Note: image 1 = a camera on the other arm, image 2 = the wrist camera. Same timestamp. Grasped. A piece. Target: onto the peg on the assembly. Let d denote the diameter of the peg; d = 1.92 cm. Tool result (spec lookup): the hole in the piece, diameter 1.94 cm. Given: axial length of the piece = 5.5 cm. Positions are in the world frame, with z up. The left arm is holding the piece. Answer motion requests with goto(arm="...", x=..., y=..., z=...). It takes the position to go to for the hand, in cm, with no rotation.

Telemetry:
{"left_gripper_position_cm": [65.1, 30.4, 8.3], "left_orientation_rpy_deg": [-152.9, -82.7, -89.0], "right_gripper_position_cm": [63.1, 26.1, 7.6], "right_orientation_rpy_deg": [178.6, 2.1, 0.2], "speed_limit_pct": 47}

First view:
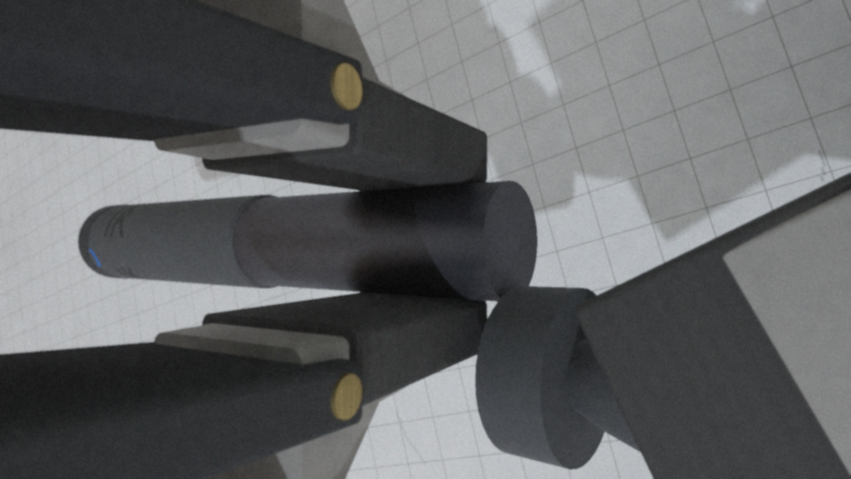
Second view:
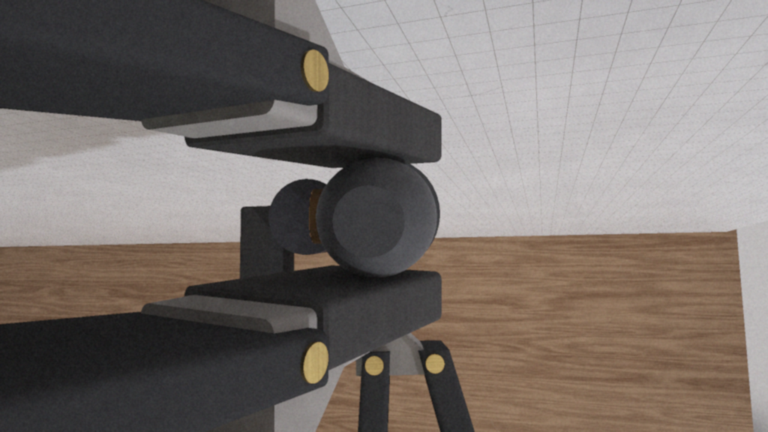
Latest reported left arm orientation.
[-152.9, -82.7, -89.0]
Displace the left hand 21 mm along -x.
goto(arm="left", x=63.0, y=30.4, z=8.3)
